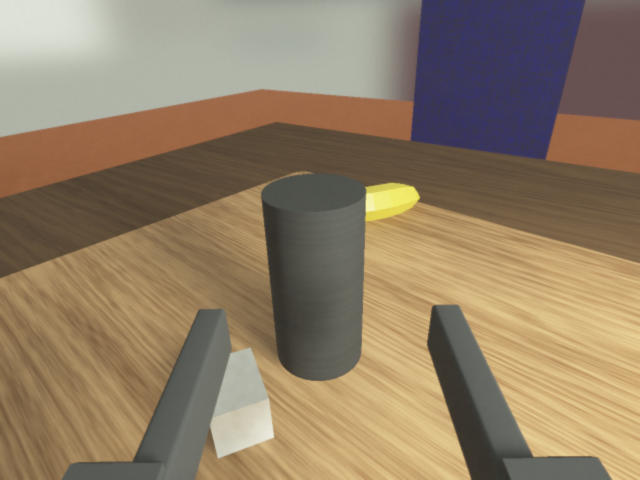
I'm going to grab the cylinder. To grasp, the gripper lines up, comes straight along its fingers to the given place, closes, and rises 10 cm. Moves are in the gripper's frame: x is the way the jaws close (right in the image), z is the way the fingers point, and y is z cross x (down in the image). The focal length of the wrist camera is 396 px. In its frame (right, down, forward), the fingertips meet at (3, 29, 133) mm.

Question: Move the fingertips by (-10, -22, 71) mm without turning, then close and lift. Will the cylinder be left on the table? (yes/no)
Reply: no

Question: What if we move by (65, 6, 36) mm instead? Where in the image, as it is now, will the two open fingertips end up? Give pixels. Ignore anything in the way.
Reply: (402, 279) and (562, 276)

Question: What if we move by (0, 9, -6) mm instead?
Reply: (228, 362) and (430, 358)
